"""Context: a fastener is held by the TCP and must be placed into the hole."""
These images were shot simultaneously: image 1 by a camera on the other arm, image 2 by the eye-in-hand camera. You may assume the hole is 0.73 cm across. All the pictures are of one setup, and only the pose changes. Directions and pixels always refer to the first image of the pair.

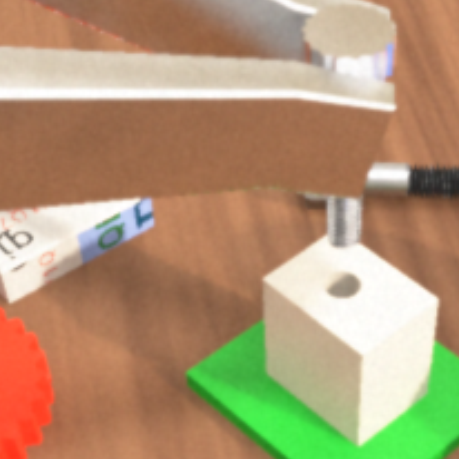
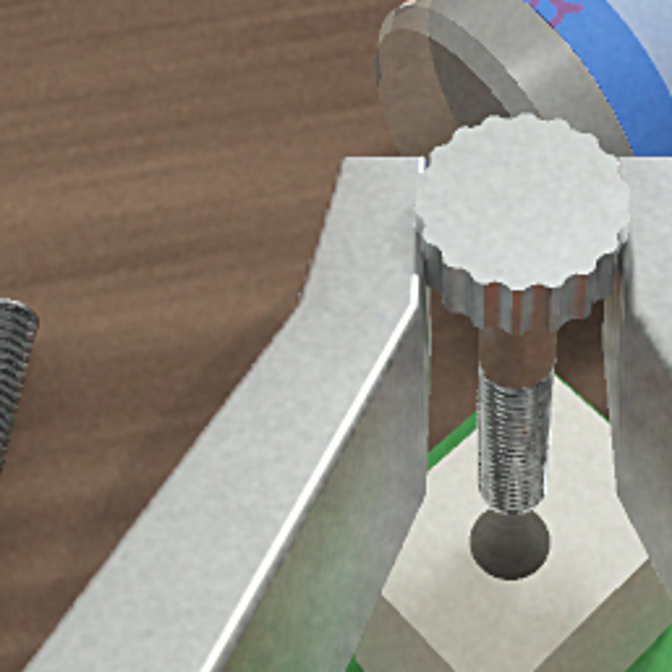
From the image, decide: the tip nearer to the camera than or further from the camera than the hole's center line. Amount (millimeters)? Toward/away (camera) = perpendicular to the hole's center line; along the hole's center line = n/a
0.0 mm
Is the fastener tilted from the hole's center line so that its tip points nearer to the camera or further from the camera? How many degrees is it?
0°
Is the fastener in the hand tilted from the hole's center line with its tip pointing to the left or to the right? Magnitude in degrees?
0°
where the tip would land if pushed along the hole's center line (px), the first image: (342, 284)
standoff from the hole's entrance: 11.2 mm

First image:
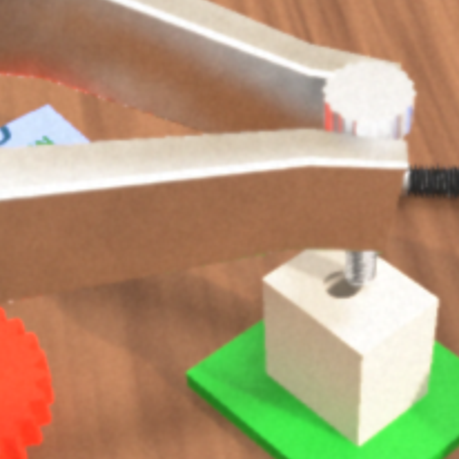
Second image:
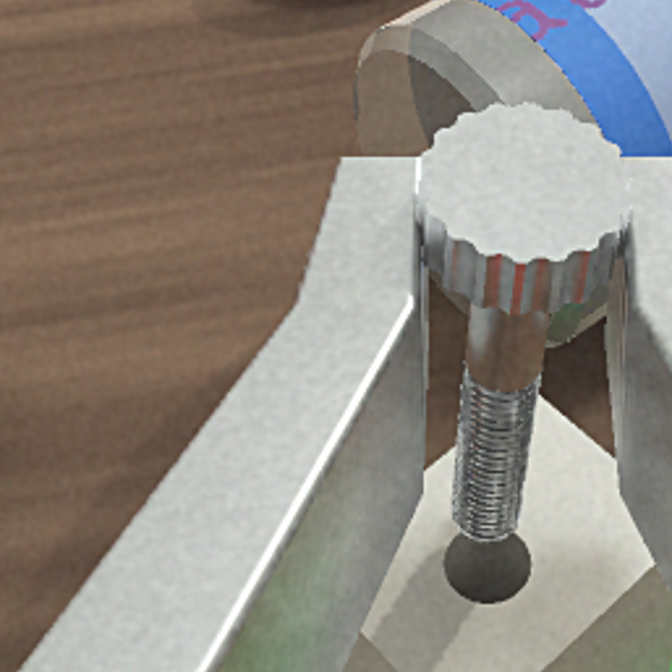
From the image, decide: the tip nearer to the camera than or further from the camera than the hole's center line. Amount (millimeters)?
0.3 mm further
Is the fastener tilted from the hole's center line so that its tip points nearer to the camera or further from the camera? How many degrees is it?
3° further
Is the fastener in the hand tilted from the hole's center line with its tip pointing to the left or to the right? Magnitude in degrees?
0°
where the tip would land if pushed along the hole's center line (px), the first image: (360, 284)
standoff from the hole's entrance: 2.3 mm
